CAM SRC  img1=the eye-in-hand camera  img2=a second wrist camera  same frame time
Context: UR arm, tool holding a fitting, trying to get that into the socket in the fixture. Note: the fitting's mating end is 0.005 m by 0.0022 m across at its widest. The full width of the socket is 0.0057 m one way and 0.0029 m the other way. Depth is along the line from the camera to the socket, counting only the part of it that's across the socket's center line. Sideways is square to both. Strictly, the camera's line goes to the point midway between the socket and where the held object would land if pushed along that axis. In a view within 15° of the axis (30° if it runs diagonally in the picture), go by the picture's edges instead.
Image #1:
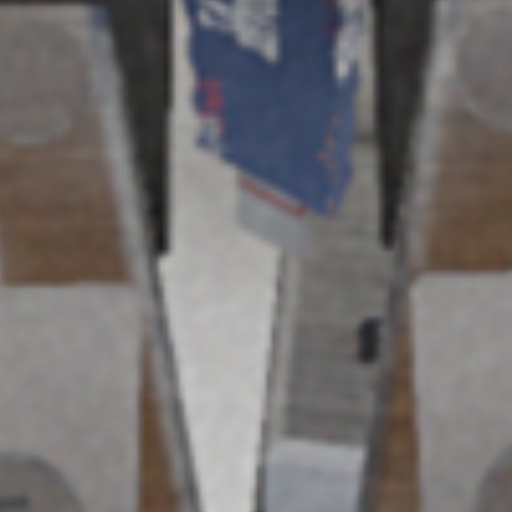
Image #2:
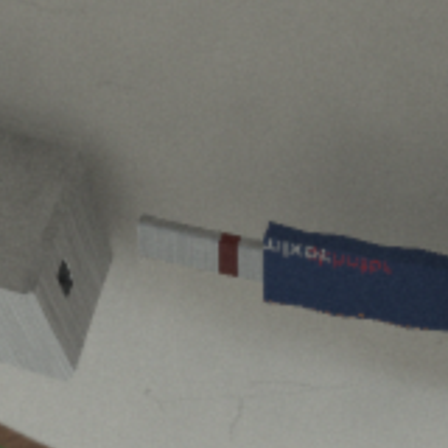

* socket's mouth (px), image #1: (396, 342)
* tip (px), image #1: (275, 227)
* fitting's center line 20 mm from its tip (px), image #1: (274, 137)
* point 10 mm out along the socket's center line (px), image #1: (402, 306)
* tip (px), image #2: (141, 234)
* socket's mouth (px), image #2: (65, 278)
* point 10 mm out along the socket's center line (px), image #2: (137, 297)
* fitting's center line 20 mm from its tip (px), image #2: (303, 269)
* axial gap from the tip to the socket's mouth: 11.0 mm
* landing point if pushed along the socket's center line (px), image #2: (59, 214)
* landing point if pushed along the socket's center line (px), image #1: (275, 270)
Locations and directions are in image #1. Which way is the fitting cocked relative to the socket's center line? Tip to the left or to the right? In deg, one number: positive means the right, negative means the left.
0
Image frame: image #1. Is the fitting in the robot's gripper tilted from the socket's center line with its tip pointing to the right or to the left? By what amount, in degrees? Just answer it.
0°
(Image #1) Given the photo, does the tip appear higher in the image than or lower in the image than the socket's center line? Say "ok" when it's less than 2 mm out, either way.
higher
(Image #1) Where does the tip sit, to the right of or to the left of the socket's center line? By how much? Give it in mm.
8.5 mm left
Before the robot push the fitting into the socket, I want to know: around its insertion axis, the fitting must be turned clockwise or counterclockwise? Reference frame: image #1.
Counterclockwise
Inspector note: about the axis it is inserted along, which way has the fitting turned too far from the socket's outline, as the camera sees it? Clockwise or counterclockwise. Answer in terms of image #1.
clockwise
